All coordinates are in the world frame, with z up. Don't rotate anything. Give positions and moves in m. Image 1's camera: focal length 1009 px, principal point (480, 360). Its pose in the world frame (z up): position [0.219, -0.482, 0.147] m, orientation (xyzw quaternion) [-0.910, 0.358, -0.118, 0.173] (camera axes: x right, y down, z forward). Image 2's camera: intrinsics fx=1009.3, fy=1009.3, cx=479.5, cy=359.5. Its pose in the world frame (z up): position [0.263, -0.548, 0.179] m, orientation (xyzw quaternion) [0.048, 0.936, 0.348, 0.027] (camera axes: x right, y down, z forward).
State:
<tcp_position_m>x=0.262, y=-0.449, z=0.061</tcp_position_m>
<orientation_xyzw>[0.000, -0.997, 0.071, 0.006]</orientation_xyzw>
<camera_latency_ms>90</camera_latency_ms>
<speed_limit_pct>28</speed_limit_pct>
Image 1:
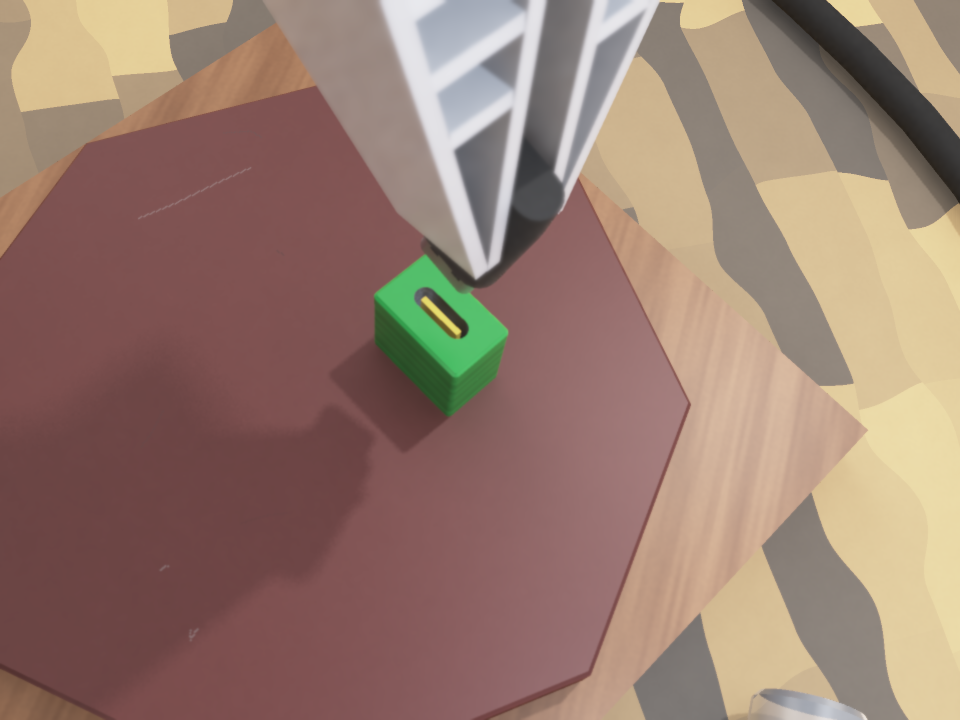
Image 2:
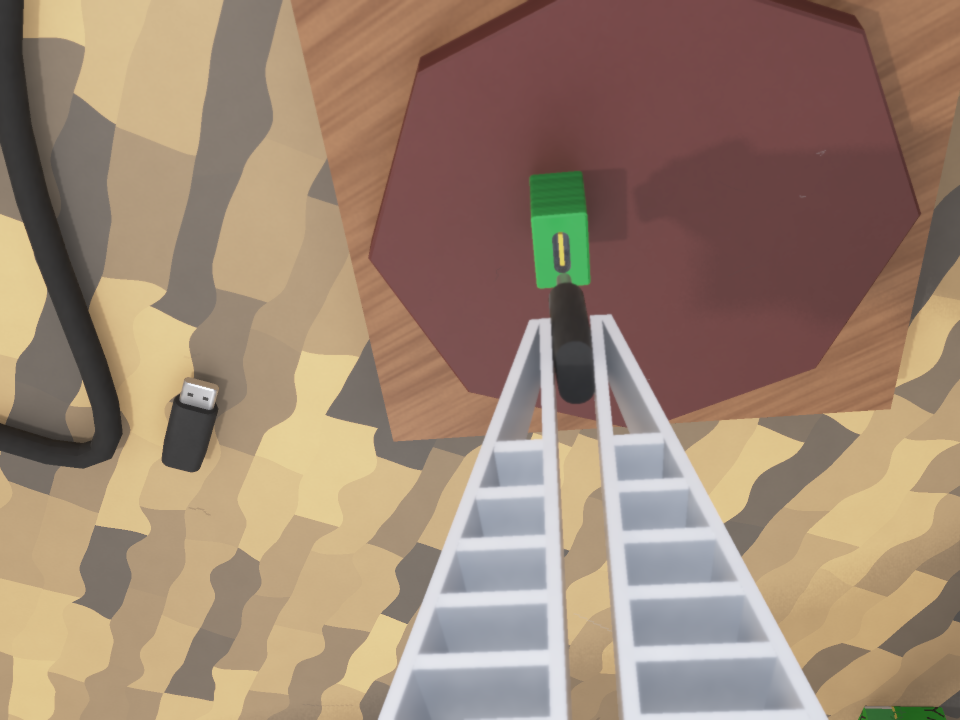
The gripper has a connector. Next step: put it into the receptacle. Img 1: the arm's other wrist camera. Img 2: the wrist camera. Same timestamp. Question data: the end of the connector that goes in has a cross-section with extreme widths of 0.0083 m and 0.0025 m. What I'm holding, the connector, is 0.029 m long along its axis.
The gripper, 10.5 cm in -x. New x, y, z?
x=0.157, y=-0.449, z=0.061

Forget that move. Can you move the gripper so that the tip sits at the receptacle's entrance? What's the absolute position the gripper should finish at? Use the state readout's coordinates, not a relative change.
x=0.262, y=-0.449, z=0.049
